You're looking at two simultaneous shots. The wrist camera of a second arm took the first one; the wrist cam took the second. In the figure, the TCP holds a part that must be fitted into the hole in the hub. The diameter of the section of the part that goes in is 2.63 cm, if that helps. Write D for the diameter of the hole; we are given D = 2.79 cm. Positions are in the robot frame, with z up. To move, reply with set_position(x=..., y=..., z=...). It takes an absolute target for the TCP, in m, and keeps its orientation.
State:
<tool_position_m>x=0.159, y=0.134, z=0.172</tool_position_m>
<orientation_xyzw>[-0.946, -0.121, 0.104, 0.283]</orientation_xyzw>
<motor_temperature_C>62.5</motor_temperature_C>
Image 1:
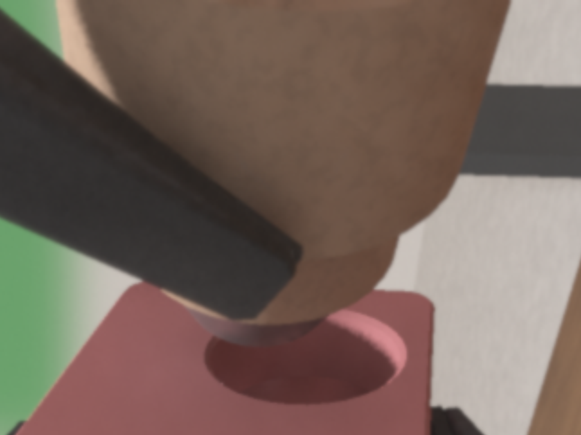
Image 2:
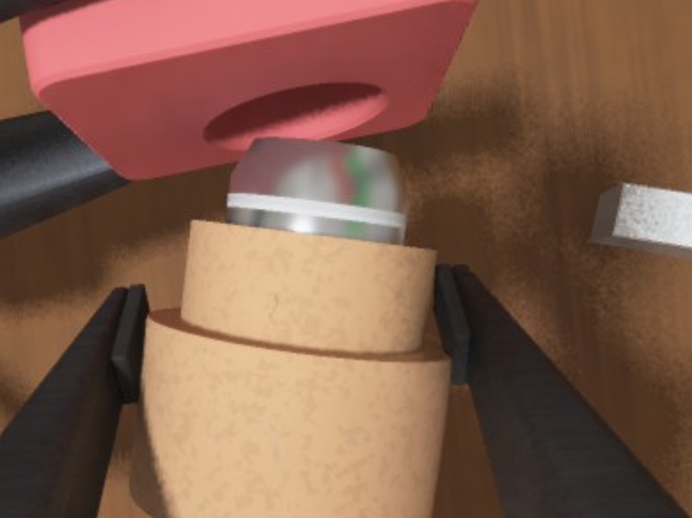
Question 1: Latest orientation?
[-0.946, -0.121, 0.104, 0.283]
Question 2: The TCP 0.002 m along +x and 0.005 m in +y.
set_position(x=0.161, y=0.139, z=0.172)
